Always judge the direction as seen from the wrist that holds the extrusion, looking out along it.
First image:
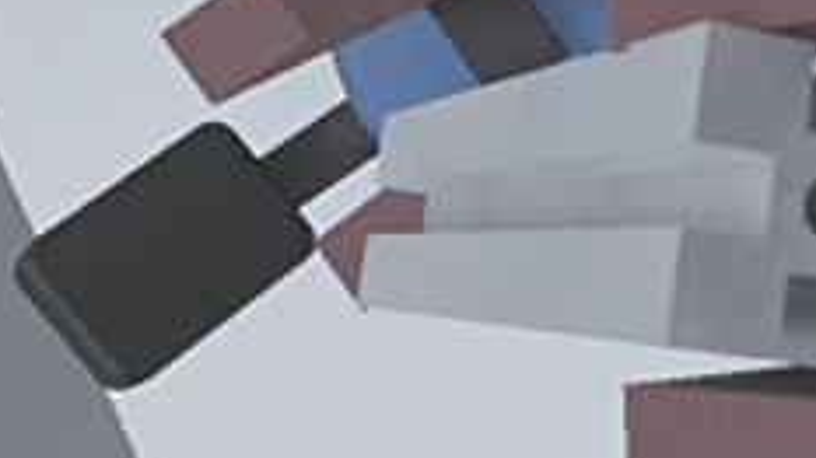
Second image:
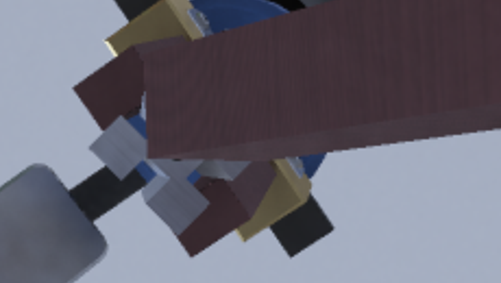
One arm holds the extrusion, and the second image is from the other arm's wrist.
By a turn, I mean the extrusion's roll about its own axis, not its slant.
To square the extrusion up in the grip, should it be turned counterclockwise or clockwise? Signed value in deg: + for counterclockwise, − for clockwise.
11

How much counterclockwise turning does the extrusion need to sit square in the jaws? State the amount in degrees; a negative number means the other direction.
11
